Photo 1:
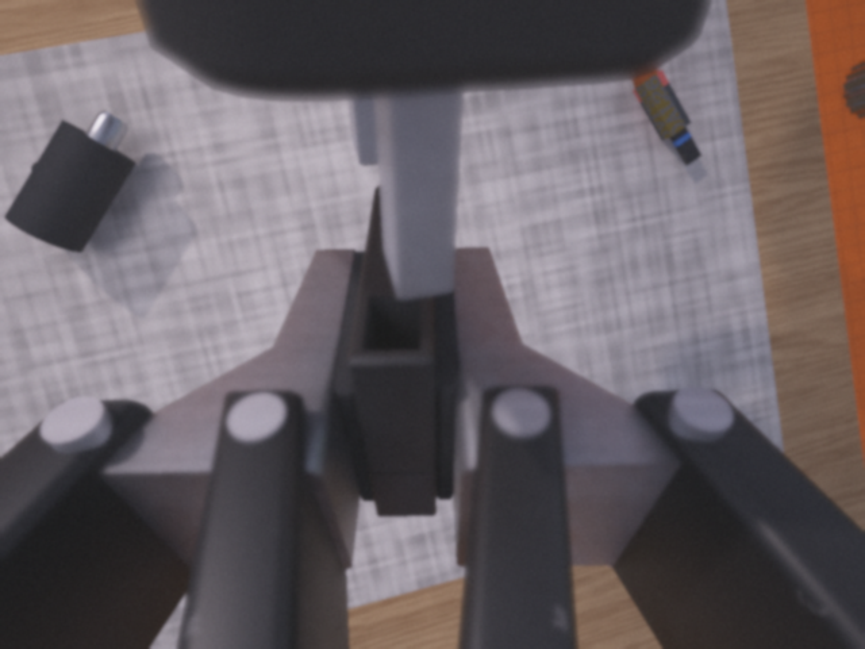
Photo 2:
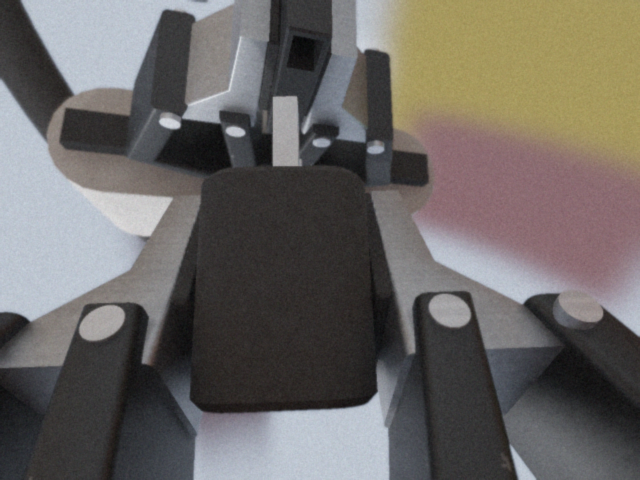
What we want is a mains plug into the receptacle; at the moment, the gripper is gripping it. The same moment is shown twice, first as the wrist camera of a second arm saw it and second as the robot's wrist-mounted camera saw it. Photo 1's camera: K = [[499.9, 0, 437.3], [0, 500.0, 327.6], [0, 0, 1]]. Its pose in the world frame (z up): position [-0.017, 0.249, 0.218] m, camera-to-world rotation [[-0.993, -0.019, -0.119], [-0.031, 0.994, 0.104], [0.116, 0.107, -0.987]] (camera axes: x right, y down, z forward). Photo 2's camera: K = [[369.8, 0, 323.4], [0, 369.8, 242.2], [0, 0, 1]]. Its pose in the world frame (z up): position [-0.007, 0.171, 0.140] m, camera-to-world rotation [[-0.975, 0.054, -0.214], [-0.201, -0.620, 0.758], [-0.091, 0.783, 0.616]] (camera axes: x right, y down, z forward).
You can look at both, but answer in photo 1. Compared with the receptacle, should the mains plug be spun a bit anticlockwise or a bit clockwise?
clockwise

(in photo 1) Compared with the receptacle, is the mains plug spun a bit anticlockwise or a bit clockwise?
anticlockwise

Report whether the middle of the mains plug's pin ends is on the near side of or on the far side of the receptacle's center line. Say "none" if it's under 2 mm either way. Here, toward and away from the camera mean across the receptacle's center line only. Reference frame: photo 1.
Near side

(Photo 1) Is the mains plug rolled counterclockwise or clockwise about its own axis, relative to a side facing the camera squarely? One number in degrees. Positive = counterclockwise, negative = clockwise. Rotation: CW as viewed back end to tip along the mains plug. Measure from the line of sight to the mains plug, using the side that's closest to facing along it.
9

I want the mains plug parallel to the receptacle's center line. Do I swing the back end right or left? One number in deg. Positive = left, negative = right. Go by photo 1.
1

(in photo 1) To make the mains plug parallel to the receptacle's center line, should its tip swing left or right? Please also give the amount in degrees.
Right, 1°
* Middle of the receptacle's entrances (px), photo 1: [398, 253]
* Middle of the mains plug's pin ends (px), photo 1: [392, 204]
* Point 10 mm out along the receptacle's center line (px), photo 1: [391, 165]
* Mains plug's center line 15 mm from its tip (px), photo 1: [383, 17]
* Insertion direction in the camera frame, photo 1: [0.01, 0.73, 0.68]
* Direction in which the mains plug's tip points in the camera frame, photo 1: [-0.02, 0.73, 0.68]
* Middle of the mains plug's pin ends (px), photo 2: [290, 138]
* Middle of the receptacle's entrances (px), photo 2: [293, 94]
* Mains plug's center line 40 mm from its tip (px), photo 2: [292, 342]
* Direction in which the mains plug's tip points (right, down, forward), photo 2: [-0.03, -0.97, 0.25]
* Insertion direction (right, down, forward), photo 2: [-0.01, -0.97, 0.26]
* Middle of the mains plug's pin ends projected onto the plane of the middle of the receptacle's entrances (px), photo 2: [290, 105]
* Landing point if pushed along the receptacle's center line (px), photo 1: [397, 272]
